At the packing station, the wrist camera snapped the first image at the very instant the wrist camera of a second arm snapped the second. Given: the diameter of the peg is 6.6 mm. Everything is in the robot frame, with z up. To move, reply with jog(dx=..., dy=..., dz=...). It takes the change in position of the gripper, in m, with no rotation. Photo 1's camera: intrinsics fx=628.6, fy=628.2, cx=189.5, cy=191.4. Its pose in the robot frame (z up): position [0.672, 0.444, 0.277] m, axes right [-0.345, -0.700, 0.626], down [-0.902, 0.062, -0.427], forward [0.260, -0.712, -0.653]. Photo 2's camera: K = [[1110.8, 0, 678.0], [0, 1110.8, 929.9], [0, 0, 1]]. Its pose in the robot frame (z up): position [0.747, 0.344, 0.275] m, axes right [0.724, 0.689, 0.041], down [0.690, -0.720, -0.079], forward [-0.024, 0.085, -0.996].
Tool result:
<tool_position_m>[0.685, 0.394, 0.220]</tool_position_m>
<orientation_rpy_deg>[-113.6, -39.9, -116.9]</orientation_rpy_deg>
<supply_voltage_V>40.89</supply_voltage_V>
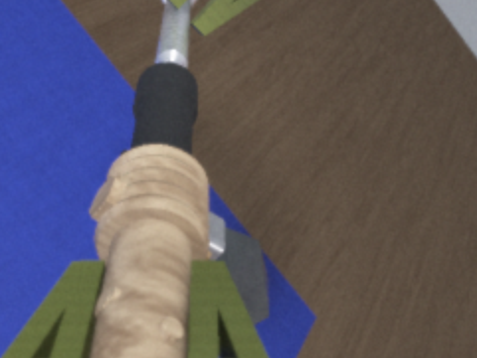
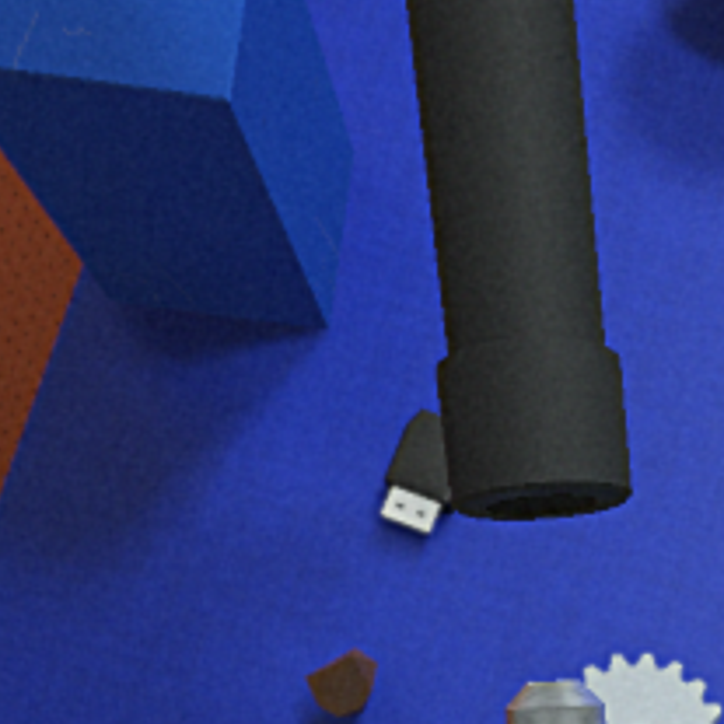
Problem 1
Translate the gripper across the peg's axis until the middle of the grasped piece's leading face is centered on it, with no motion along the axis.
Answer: jog(dx=0.000, dy=0.000, dz=0.000)
